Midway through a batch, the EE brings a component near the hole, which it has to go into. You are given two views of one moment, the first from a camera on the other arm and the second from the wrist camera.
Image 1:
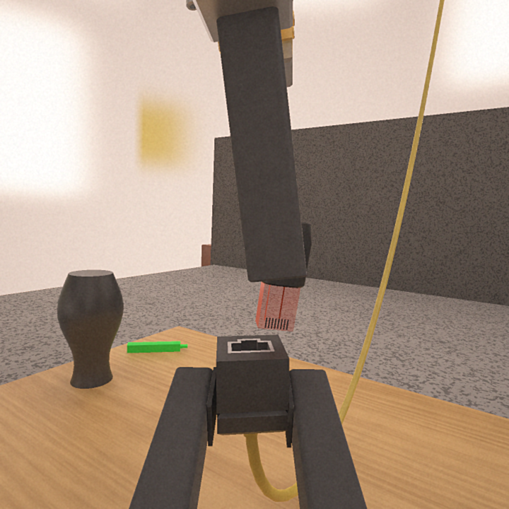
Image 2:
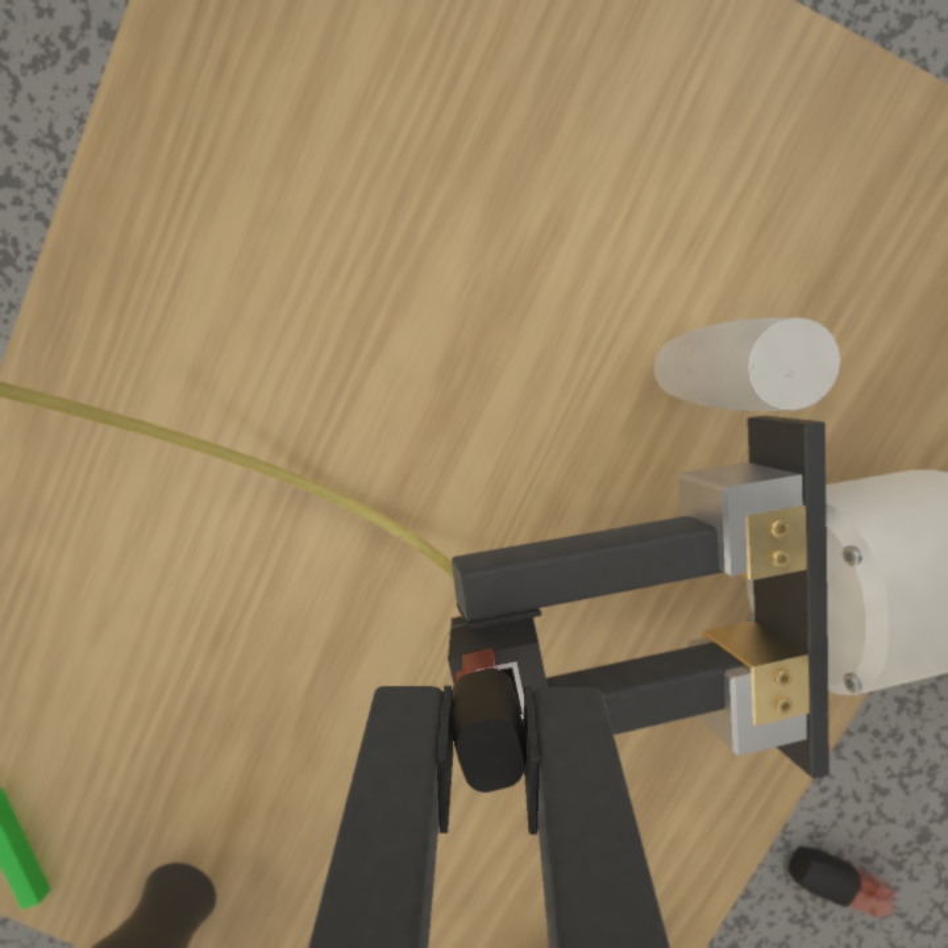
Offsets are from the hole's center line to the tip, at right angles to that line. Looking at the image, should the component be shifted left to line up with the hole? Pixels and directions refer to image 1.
Yes
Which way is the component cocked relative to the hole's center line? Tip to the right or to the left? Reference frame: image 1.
left
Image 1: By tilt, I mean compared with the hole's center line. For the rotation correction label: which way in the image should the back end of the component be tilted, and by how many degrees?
Left, 8°
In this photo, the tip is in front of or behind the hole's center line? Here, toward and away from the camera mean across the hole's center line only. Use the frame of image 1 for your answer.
behind
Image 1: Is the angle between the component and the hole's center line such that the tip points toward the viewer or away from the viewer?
away
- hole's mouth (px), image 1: (250, 346)
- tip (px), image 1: (273, 326)
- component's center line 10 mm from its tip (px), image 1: (278, 297)
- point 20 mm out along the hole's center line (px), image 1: (250, 285)
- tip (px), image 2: (483, 676)
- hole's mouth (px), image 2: (502, 693)
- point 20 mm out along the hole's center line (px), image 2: (506, 747)
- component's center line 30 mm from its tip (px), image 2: (489, 741)
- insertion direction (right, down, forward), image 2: [0.01, -0.21, 0.98]
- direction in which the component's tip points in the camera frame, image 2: [-0.01, -0.06, 1.00]
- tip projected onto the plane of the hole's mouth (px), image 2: (482, 664)
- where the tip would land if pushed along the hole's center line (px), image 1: (273, 342)
